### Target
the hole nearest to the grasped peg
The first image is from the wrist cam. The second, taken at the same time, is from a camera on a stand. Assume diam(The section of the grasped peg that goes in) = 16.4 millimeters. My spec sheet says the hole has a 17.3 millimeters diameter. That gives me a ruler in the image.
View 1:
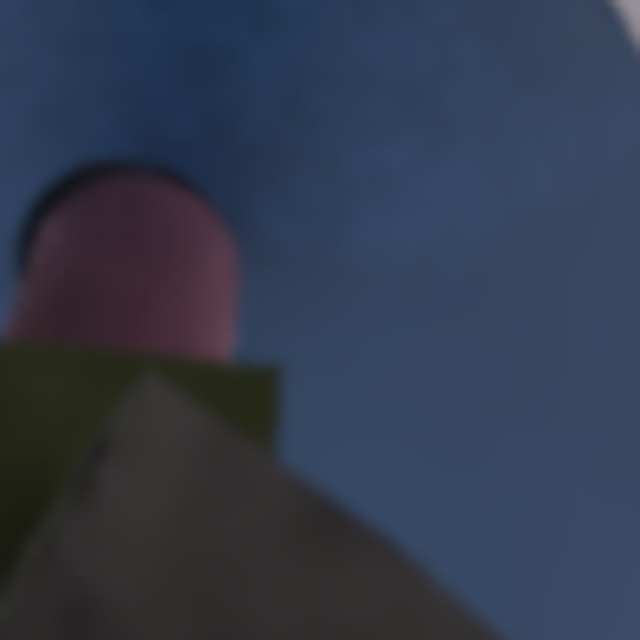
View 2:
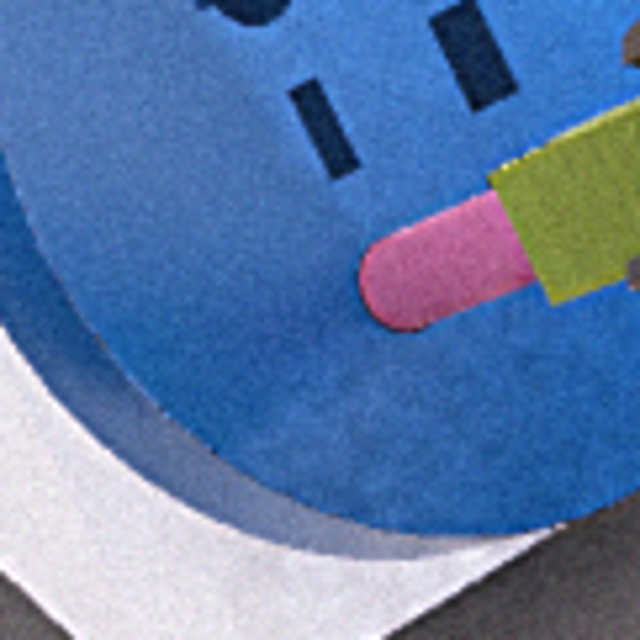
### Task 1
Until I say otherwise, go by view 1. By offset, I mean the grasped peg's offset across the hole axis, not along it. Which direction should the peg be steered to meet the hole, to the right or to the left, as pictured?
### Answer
It should be steered to the left.
